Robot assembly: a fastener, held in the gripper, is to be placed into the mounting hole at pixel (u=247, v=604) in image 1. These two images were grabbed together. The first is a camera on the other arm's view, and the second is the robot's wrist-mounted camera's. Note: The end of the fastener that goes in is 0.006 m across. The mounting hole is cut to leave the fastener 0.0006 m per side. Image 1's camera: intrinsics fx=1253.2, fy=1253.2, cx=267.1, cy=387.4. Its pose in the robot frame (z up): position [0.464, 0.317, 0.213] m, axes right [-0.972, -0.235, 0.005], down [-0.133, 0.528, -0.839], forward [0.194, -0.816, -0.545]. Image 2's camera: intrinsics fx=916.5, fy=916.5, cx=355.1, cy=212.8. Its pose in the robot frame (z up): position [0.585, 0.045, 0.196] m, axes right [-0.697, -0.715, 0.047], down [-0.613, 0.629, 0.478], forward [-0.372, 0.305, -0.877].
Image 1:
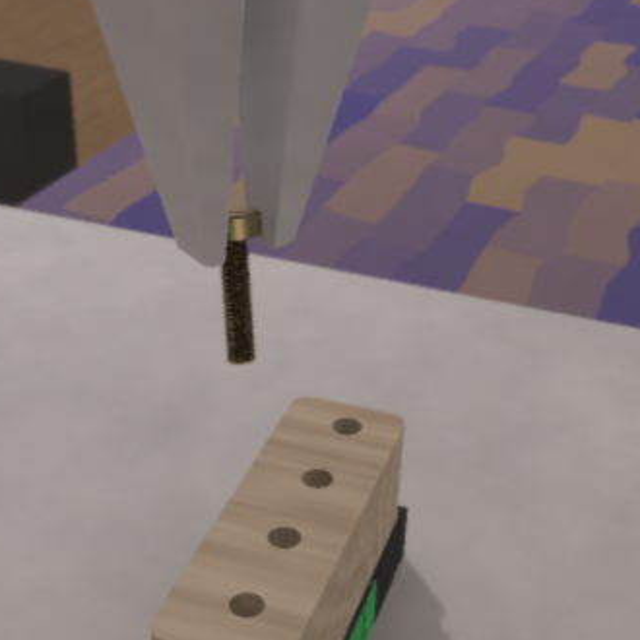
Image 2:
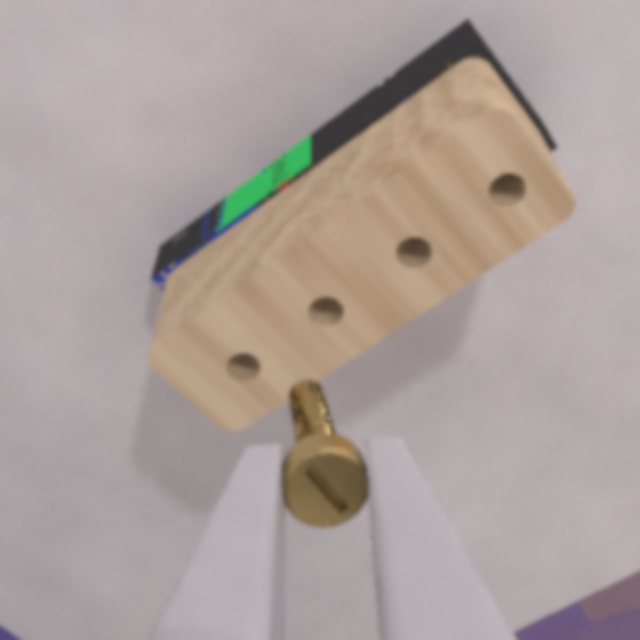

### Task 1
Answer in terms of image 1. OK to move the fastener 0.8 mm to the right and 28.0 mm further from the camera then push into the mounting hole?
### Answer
Not yet. That move goes the wrong way. Tilt the fastener's back end 4° to the right and 17° nearer to the camera, pivoting on its tip. Shift the fastener 0.8 mm to the right and 28.0 mm nearer to the camera. Then slide it straight in.
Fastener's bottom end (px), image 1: [241, 360]
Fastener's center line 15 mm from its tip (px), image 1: [236, 286]
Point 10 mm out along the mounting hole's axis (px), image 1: [246, 566]
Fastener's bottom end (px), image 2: [306, 395]
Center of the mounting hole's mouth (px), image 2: [243, 366]
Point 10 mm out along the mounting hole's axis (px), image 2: [240, 398]
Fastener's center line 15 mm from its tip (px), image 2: [315, 438]
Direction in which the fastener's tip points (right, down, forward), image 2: [-0.14, -0.21, 0.97]
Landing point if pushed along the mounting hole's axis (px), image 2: [306, 265]
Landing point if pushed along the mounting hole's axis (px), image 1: [242, 515]
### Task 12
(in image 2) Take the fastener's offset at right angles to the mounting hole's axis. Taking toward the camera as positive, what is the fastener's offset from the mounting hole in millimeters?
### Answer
25.5 mm
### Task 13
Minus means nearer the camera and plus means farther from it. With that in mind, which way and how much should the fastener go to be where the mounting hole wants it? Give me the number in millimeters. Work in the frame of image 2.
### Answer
+25.5 mm
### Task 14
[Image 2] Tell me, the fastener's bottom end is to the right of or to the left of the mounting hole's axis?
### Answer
Right
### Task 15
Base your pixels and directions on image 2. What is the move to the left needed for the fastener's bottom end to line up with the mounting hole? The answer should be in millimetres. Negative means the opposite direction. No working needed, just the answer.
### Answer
11.6
